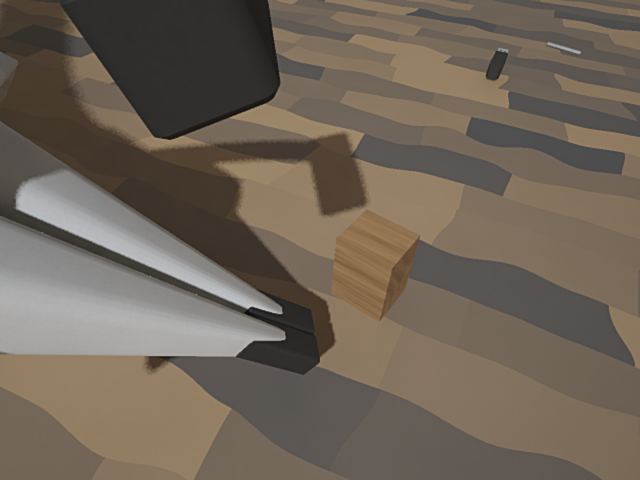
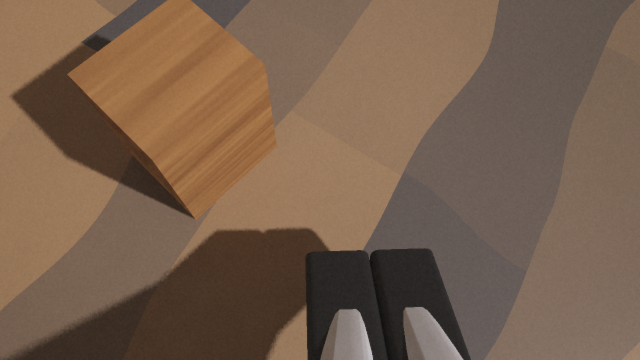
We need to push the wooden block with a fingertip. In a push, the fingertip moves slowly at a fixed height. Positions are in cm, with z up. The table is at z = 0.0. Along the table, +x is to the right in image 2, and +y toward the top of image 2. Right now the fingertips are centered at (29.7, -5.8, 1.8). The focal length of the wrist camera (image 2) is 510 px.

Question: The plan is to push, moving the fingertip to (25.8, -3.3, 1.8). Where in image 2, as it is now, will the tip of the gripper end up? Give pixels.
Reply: (143, 131)

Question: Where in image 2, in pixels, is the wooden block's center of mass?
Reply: (188, 116)

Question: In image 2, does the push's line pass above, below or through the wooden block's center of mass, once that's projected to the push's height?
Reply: Below it

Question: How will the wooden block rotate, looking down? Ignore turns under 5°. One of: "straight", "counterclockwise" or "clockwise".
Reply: clockwise

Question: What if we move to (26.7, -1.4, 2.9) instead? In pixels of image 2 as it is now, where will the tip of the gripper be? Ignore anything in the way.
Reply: (188, 2)
